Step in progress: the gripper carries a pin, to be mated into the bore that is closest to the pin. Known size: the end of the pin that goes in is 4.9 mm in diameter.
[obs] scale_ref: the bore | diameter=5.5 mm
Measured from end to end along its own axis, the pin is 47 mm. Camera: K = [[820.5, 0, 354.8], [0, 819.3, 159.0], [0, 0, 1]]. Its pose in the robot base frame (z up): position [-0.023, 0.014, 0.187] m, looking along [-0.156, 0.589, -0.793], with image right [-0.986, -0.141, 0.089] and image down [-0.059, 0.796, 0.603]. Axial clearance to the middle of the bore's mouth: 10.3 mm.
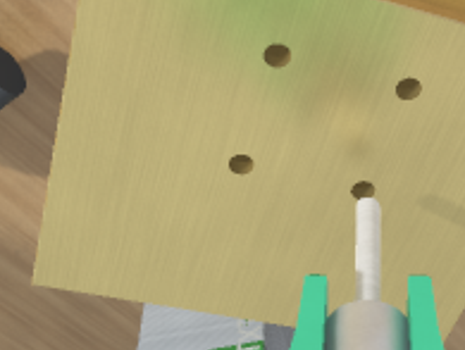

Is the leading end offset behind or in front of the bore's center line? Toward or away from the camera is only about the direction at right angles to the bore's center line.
In front
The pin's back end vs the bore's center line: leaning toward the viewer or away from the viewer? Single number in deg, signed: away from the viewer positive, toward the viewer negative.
2
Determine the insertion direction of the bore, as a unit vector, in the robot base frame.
[0.00, 0.00, -1.00]
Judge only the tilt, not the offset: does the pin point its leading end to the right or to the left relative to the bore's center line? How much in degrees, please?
Right, 6 degrees
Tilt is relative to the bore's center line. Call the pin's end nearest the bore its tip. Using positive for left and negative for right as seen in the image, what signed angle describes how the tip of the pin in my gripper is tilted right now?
-6°
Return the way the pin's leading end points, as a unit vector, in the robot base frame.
[-0.10, -0.05, -0.99]
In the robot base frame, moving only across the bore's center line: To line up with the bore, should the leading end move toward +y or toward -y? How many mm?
+y, 4.3 mm
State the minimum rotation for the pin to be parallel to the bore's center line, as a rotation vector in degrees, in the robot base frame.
[3, -6, 0]
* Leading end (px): (368, 205)
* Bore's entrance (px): (363, 190)
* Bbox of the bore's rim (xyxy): [351, 181, 375, 200]
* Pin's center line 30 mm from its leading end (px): (367, 316)
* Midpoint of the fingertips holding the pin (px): (367, 289)
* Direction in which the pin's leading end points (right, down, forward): [0.02, -0.64, 0.77]
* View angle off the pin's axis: 43 degrees
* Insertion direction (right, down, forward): [-0.09, -0.60, 0.79]
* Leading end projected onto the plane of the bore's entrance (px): (363, 175)
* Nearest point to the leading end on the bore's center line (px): (367, 221)
